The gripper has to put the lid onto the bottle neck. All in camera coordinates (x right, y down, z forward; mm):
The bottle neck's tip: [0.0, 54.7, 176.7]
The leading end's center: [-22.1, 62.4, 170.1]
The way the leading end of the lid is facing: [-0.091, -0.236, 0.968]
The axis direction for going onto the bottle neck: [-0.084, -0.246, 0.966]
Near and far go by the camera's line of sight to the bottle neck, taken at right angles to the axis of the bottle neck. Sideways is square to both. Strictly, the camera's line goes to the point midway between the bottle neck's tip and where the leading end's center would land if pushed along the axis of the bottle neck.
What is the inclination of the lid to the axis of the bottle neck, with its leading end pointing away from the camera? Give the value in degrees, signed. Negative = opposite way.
0.6

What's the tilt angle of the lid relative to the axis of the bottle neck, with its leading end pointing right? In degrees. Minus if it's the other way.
-0.4

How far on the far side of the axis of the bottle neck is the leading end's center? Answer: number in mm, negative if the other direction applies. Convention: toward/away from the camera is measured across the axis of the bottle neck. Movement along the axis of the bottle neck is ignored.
5.4

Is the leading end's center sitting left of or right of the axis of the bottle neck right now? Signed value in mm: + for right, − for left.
-22.8
